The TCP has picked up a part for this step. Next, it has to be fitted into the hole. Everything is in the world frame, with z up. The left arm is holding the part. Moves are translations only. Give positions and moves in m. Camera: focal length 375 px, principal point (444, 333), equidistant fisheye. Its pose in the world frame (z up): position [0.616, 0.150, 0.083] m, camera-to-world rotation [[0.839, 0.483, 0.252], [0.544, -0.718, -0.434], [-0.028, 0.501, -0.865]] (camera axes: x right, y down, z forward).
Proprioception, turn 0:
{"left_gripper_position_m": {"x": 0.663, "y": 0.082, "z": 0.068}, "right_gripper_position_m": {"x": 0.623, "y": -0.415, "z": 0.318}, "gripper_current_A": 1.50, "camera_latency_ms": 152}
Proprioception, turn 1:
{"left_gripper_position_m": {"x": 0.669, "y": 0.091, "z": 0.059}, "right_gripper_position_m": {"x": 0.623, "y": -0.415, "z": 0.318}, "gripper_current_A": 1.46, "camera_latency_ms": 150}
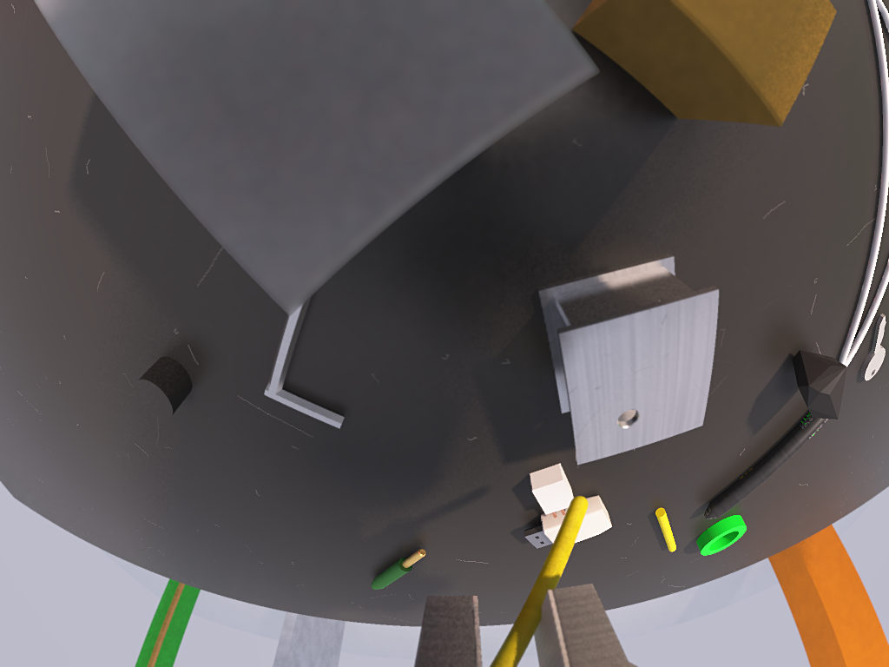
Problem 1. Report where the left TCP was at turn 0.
{"x": 0.663, "y": 0.082, "z": 0.068}
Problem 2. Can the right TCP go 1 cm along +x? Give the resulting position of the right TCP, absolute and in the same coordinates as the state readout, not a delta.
{"x": 0.633, "y": -0.415, "z": 0.318}
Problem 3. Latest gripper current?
1.46 A
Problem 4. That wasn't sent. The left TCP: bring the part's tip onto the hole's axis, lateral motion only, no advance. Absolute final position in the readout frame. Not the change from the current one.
{"x": 0.665, "y": 0.113, "z": 0.059}
